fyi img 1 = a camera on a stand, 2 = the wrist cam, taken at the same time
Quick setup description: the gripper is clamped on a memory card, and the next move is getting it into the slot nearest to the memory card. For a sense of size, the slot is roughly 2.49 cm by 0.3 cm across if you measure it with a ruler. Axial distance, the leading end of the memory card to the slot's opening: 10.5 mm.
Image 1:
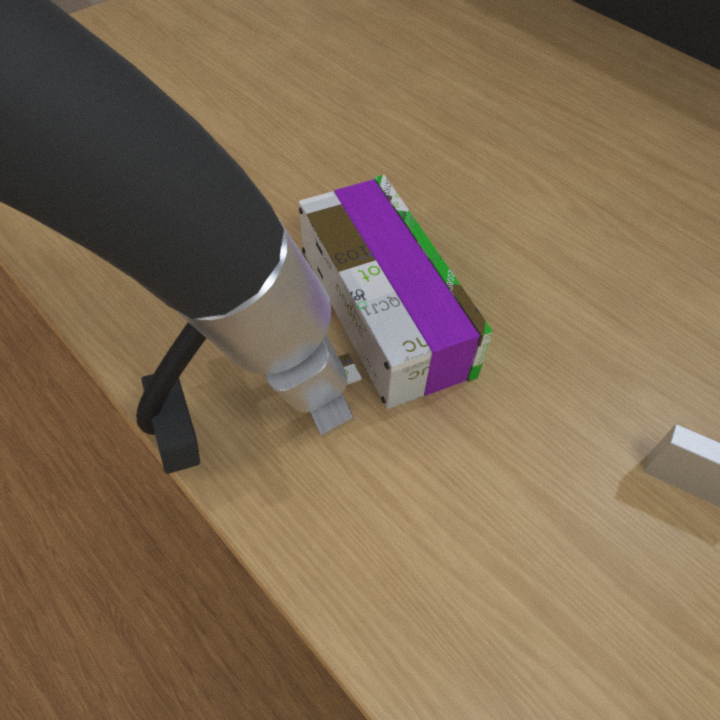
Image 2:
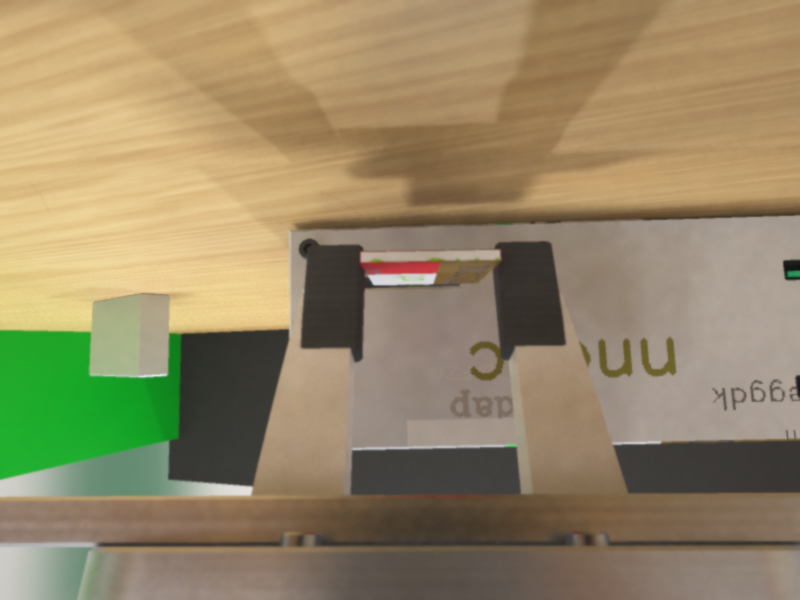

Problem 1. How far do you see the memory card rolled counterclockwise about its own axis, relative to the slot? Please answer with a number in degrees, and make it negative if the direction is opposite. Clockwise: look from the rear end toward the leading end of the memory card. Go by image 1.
-1
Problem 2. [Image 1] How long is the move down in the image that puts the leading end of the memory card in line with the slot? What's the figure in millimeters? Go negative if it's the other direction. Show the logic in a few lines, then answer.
Leading end at x=355, y=366, slot at x=370, y=365
Gap along the axis ≈ 10.5 mm
Pushed straight in, it lands at x=368, y=361
Its miss has a component of 4.9 px up in the image
Scale that way ≈ 1.37 px/mm
Offset = 4.9 / 1.37 = 3.6 mm
So: 3.6
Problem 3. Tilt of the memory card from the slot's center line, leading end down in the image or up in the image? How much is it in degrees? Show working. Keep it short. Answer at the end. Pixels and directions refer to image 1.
Leading end at x=355, y=366
10 mm back along its center line: x=342, y=370
If it were straight, that would be at x=342, y=370
The difference has a component of 0.0 px down in the image
At about 1.38 px/mm, that's 0.0 / 1.38 = 0.0 mm
Its rear end leans asin(0.0 / 10) = 0° that way
So: 0°
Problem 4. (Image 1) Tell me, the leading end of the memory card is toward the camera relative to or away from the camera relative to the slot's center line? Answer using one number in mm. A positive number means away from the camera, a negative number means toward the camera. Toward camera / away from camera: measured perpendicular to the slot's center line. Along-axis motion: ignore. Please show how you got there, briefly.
Leading end at x=355, y=366, slot at x=370, y=365
Gap along the axis ≈ 10.5 mm
Pushed straight in, it lands at x=368, y=361
Its miss has a component of 0.3 px away from the camera
Scale that way ≈ 0.35 px/mm
Offset = 0.3 / 0.35 = 0.9 mm
So: 0.9
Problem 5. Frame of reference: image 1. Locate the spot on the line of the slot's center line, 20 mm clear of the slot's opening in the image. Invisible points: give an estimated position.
x=345, y=374
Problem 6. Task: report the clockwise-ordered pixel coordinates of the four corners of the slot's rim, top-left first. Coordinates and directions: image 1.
x=363, y=352, x=377, y=378, x=377, y=380, x=363, y=354
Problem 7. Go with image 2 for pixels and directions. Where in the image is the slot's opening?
x=410, y=281
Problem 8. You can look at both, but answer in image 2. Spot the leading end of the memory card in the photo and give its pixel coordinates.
x=425, y=279
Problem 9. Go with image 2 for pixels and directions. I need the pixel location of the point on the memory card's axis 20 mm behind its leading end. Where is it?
x=428, y=266
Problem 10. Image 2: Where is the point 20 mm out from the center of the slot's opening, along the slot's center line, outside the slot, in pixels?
x=410, y=269
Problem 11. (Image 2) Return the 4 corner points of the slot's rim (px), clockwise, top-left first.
x=361, y=276, x=459, y=273, x=460, y=285, x=361, y=288
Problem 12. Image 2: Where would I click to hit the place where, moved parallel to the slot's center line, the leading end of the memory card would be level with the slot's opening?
x=424, y=285
